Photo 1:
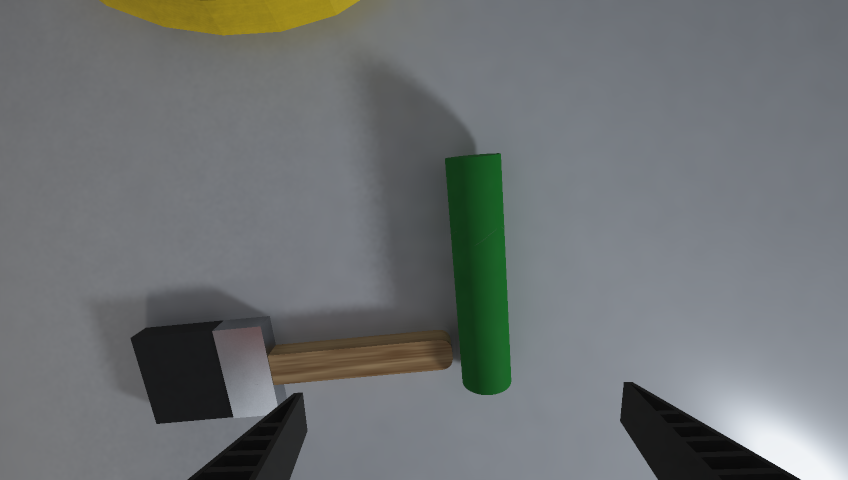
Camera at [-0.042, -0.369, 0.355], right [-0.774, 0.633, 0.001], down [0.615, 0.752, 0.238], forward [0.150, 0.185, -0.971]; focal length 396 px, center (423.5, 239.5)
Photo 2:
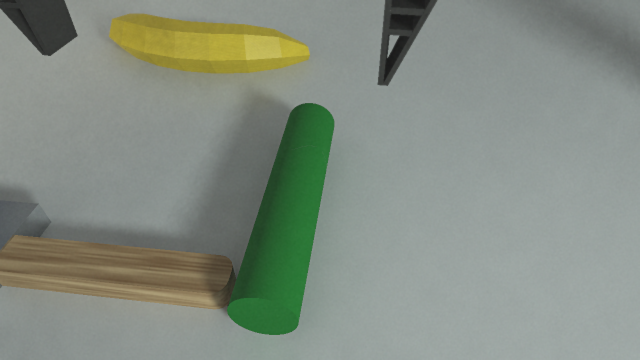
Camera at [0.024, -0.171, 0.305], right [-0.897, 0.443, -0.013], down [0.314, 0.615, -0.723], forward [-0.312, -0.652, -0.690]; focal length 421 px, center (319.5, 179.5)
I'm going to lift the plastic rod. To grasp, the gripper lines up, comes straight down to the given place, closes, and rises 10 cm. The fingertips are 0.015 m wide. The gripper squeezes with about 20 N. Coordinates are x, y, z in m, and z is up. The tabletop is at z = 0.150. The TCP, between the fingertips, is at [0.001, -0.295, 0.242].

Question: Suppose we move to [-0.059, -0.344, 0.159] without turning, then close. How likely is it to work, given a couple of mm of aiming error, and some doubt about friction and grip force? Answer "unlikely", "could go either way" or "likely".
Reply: likely
